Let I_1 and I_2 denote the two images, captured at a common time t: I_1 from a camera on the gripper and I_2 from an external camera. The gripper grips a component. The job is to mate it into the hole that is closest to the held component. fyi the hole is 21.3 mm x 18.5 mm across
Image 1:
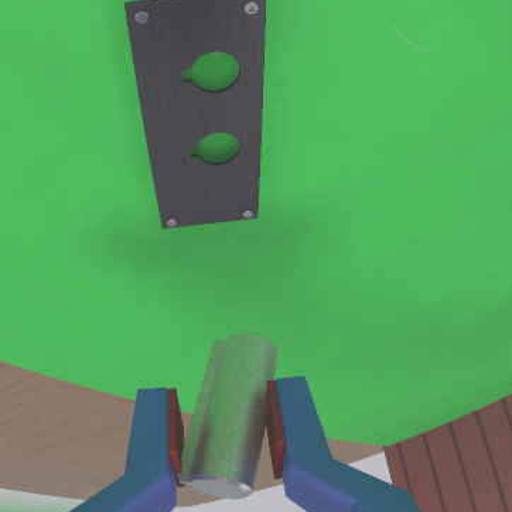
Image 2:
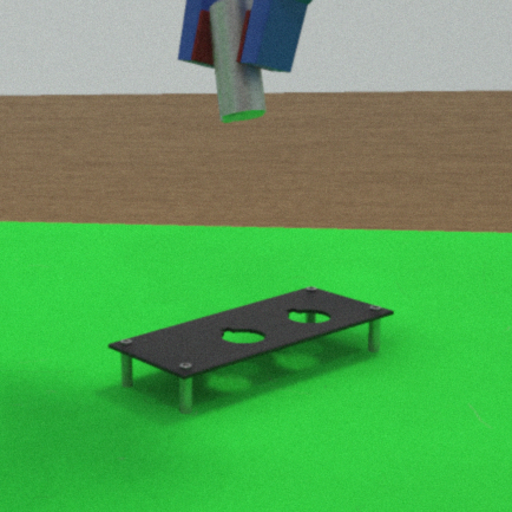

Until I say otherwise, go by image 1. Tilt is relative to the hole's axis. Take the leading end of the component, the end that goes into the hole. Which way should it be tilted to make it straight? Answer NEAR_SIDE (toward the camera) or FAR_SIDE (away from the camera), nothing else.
NEAR_SIDE
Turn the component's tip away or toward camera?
toward
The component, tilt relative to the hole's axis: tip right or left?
right
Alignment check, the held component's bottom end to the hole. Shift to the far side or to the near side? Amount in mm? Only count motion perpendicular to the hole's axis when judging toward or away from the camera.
0.4 mm to the far side
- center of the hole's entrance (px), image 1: x=218, y=149
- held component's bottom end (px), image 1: x=250, y=347
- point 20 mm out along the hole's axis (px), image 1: x=224, y=182
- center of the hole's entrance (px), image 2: x=243, y=335
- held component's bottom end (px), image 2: x=244, y=117
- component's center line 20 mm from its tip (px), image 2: x=238, y=67
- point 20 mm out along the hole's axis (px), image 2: x=243, y=290
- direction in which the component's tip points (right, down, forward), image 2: [0.11, 0.99, -0.04]
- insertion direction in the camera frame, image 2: [0.06, 0.95, 0.32]
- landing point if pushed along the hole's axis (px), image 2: x=242, y=334
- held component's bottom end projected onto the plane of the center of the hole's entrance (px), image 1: x=216, y=149
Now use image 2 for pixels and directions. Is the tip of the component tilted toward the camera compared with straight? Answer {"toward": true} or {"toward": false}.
{"toward": true}
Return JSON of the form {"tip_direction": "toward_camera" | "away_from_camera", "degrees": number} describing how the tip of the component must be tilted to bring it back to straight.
{"tip_direction": "away_from_camera", "degrees": 19.6}
